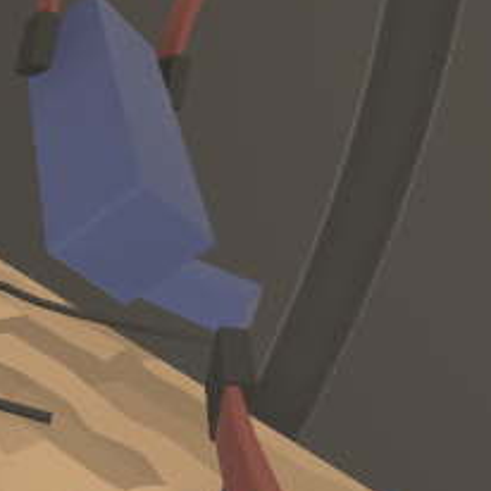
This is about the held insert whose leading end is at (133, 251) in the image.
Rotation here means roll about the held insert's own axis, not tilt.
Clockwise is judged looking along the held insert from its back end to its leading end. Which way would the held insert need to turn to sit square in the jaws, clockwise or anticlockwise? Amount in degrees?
Clockwise, 25.1 deg
